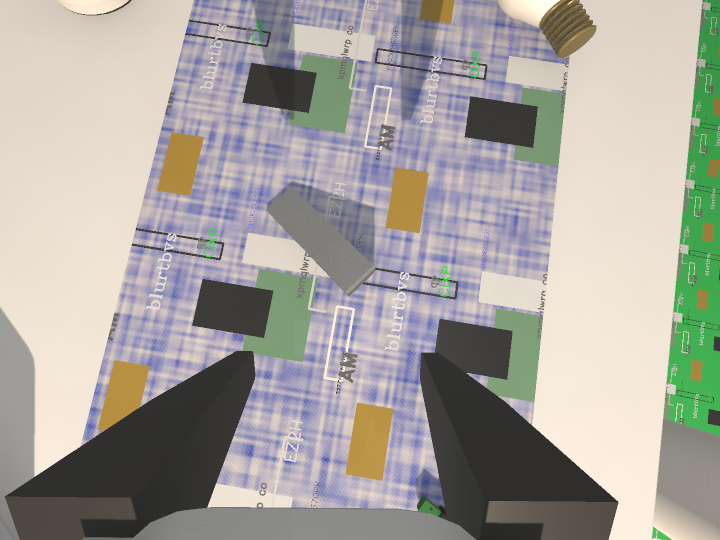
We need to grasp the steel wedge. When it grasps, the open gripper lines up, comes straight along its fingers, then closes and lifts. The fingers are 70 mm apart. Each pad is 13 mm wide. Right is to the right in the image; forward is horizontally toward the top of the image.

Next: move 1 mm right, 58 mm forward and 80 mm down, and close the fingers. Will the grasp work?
Yes
